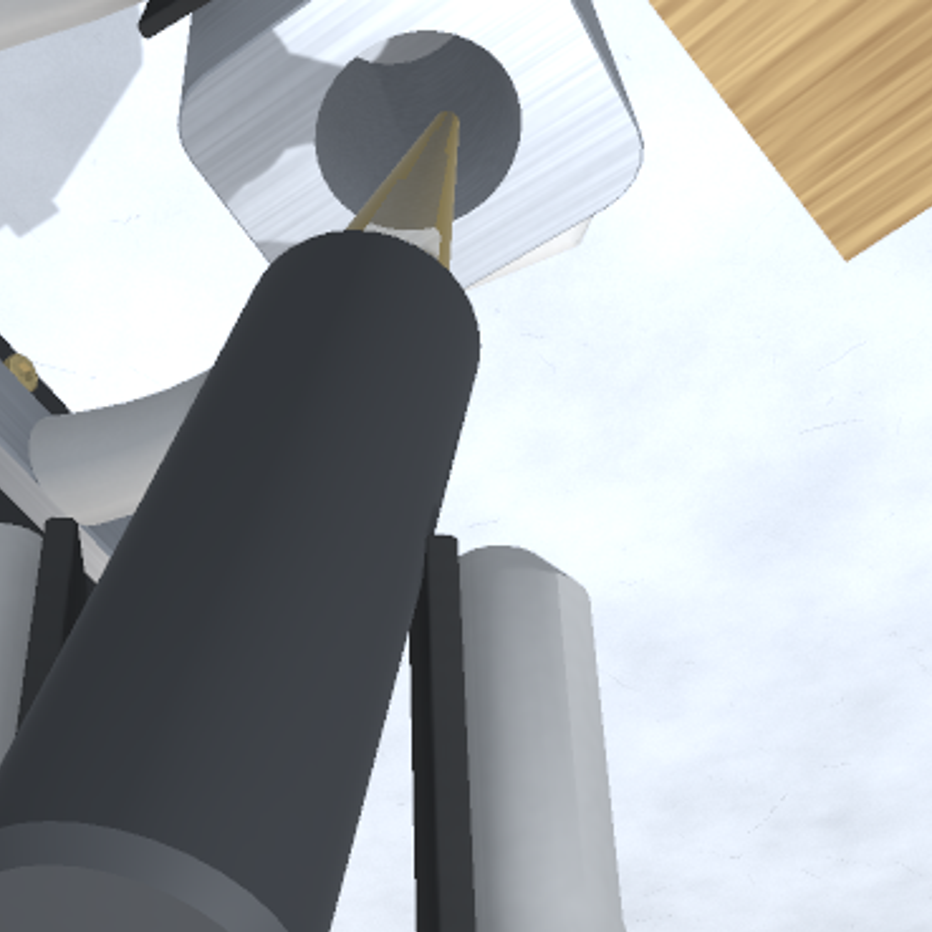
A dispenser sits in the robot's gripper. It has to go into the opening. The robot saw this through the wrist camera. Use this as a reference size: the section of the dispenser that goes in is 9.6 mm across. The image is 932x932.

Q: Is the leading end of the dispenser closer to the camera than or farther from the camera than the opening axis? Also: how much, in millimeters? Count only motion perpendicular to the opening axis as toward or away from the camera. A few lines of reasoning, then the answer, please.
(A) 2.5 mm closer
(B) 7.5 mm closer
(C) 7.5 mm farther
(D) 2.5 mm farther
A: Leading end at [446, 123], opening at [417, 136]
Gap along the axis ≈ 4.3 mm
Pushed straight in, it lands at [442, 98]
Its miss has a component of 31.0 px closer to the camera
Scale that way ≈ 12.32 px/mm
Offset = 31.0 / 12.32 = 2.5 mm
So: A

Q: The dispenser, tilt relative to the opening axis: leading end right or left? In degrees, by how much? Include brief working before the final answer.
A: Leading end at [446, 123]
50 mm back along its center line: [296, 506]
If it were straight, that would be at [521, 575]
The difference has a component of 208.8 px left
At about 20.13 px/mm, that's 208.8 / 20.13 = 10.4 mm
Its back end leans asin(10.4 / 50) = 12° that way, so its leading end points right
So: right, 12°

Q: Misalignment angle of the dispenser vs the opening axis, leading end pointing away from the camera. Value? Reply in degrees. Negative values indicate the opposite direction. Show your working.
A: Leading end at [446, 123]
50 mm back along its center line: [296, 506]
If it were straight, that would be at [521, 575]
The difference has a component of 86.4 px closer to the camera
At about 14.98 px/mm, that's 86.4 / 14.98 = 5.8 mm
Its back end leans asin(5.8 / 50) = 7° that way, so its leading end points farther from the camera
So: 7
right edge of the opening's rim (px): [521, 112]
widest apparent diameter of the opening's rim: 212 px
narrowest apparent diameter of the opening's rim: 192 px
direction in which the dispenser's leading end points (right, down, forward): [0.26, -0.67, 0.70]
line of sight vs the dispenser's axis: 22°
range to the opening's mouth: 11.7 cm
